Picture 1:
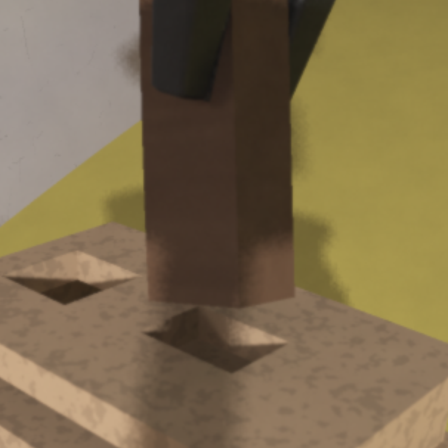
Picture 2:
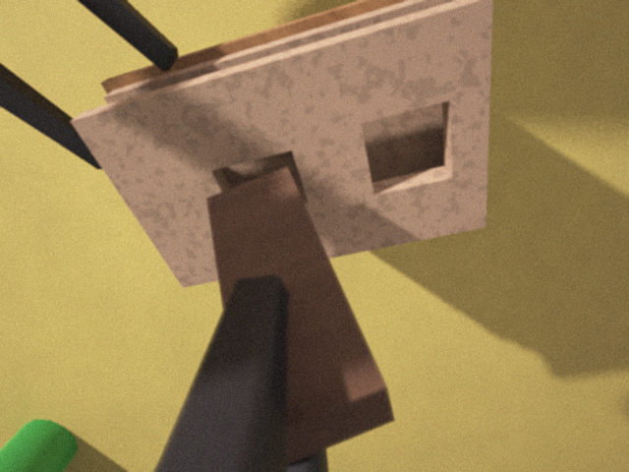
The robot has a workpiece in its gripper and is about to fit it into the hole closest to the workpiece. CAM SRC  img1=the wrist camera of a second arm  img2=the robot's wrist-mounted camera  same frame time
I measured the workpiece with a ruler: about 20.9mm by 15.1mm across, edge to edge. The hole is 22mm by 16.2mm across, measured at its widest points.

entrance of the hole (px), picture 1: (214, 336)
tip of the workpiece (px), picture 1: (221, 299)
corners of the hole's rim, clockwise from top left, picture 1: (138, 331), (198, 305), (290, 342), (232, 373)
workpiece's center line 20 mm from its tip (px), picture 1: (217, 184)
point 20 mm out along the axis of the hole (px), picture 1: (219, 231)
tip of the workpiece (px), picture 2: (257, 204)
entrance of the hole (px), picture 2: (261, 187)
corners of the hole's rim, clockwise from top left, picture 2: (211, 170), (291, 150), (308, 203), (234, 219)
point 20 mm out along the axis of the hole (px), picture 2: (252, 231)
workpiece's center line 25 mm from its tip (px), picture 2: (279, 276)
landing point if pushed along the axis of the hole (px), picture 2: (260, 190)
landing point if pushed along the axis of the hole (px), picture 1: (219, 336)

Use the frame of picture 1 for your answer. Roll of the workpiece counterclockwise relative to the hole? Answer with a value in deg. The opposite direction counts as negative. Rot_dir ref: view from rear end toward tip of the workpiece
0

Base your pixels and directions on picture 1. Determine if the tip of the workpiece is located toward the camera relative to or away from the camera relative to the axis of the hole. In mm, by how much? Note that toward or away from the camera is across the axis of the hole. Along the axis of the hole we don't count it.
0.2 mm away

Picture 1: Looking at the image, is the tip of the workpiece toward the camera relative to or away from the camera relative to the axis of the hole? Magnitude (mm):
0.2 mm away

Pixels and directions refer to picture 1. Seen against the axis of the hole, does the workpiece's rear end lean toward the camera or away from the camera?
away

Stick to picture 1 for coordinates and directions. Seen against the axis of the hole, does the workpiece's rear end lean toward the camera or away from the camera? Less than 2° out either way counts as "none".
away

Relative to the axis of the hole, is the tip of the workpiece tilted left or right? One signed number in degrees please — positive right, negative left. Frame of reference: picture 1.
5
